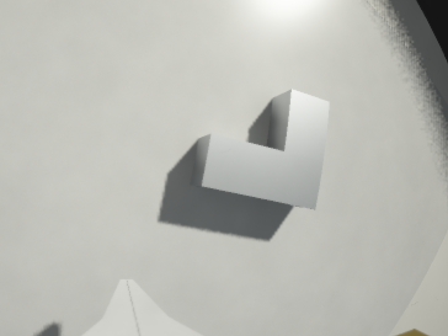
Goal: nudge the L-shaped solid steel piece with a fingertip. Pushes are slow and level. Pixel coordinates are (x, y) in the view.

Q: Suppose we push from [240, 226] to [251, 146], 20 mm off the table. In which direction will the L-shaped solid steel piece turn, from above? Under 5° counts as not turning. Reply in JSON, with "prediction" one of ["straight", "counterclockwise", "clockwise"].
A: {"prediction": "clockwise"}
